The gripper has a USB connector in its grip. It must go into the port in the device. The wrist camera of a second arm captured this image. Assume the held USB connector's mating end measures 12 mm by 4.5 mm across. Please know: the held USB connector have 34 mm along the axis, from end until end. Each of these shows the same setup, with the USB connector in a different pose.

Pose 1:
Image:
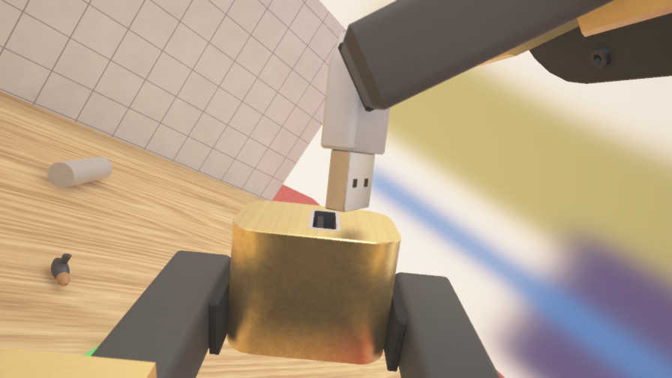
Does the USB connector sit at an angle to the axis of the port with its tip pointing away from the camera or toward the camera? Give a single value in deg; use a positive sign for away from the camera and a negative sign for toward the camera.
-6.9

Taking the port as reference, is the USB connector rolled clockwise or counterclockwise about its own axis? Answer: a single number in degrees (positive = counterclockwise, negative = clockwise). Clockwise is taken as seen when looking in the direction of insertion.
-31.4

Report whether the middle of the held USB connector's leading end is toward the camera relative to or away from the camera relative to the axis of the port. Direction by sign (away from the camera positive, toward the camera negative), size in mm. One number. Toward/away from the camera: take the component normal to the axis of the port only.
-1.9

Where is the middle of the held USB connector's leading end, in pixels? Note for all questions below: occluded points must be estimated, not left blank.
(348,208)

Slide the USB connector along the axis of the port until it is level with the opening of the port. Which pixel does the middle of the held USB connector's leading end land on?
(346,224)

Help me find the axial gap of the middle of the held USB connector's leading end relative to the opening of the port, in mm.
3.7 mm

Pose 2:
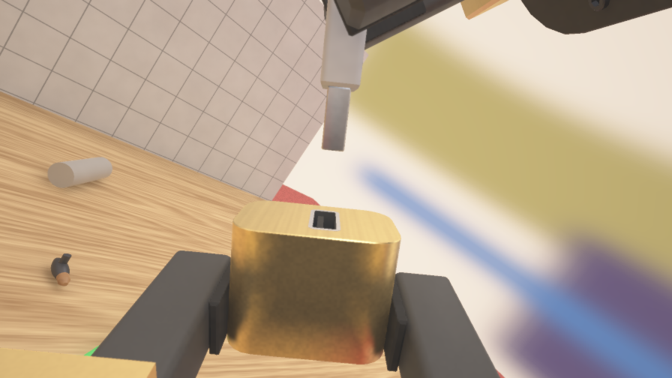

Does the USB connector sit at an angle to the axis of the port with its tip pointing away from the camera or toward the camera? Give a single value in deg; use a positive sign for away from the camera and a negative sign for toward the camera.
0.0

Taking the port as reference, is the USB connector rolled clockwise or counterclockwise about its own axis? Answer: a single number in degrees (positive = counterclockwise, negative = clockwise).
0.0

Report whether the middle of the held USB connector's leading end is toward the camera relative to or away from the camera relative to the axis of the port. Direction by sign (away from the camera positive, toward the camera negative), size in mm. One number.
0.0

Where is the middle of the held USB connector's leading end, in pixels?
(332,147)

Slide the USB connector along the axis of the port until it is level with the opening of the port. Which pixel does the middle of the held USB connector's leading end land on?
(324,219)

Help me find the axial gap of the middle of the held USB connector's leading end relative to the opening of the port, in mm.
15.9 mm

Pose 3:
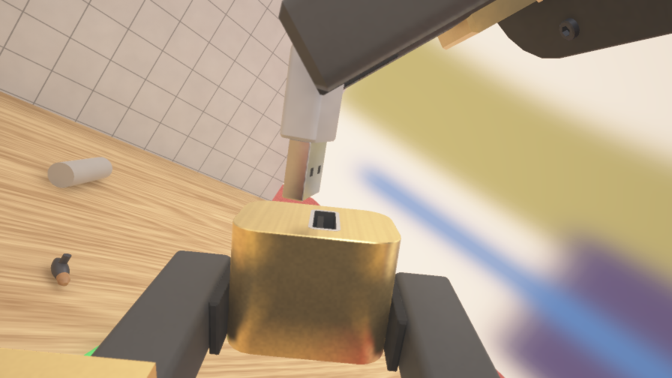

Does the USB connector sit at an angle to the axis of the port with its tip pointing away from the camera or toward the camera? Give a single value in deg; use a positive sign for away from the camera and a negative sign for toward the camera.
-1.5

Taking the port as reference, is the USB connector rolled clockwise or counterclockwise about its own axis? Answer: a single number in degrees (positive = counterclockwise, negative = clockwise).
-15.3

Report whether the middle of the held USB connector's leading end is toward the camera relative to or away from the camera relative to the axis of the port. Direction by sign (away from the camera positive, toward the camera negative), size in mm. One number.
-0.5

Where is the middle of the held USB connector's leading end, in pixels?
(301,194)

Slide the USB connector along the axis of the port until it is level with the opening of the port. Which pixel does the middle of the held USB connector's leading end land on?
(299,217)

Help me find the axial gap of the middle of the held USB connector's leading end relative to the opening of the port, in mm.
5.2 mm
